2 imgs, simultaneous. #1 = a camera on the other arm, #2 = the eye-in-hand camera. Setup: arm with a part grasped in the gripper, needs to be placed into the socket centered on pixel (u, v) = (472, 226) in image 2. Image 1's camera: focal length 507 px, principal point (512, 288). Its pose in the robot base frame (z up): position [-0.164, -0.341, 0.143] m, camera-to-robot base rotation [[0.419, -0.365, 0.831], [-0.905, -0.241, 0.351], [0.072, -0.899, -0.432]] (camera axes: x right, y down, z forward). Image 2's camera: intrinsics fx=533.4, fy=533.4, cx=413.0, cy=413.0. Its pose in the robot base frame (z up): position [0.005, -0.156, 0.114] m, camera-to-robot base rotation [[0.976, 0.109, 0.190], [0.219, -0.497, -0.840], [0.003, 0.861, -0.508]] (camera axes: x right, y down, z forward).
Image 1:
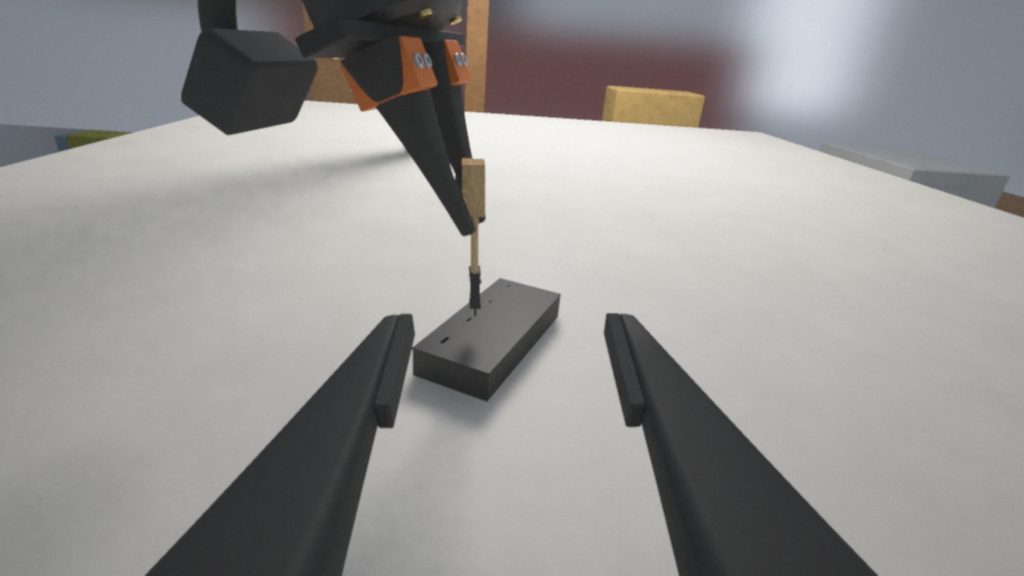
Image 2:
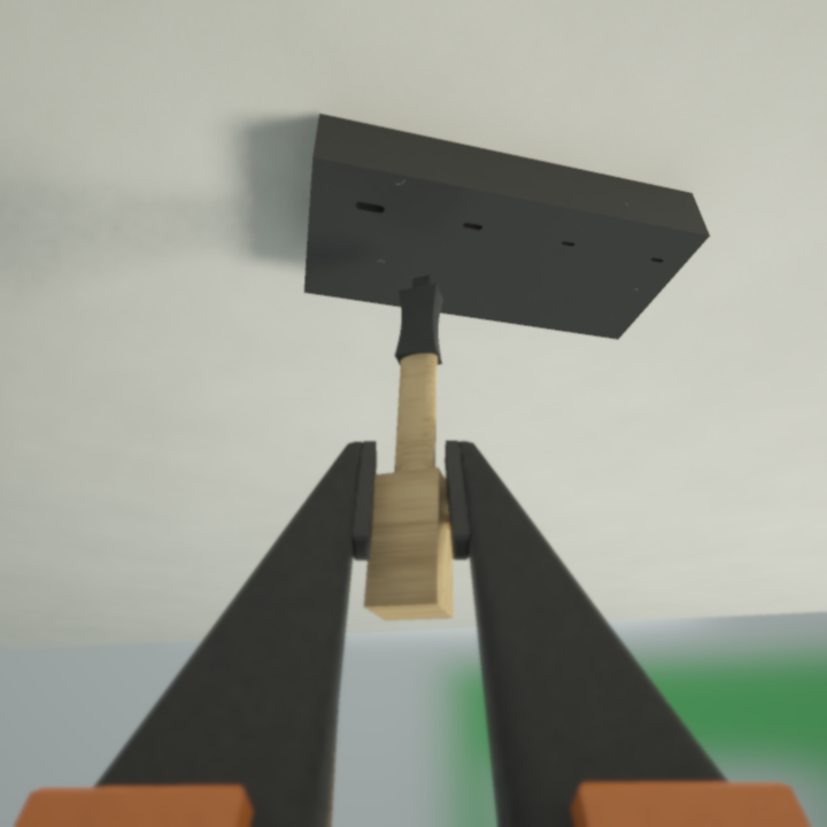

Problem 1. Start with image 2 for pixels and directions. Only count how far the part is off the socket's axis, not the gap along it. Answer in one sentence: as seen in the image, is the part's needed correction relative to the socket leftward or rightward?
Its needed correction is rightward.
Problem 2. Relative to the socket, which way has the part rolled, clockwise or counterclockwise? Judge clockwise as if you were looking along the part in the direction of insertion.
counterclockwise
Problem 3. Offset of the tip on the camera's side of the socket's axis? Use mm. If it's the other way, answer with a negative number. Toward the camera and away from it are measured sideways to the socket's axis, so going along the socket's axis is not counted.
-4.9
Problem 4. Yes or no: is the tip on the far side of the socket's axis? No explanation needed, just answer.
yes
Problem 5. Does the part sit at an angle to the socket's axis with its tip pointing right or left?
right
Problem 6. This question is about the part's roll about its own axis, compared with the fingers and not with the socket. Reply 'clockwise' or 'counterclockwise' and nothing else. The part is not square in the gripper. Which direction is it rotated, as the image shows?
counterclockwise
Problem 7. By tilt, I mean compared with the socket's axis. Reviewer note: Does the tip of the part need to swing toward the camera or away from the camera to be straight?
The tip needs to swing 3° toward the camera.
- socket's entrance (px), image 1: (469, 319)
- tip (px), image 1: (475, 314)
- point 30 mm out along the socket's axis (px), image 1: (471, 265)
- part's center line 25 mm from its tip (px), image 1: (474, 267)
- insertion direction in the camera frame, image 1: [-0.07, 0.90, 0.43]
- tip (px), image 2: (421, 278)
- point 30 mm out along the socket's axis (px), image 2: (481, 329)
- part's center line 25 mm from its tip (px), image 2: (418, 365)
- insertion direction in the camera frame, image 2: [0.00, -0.86, 0.51]
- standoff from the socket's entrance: 10.1 mm
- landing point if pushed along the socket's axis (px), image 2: (421, 247)
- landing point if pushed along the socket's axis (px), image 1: (474, 332)
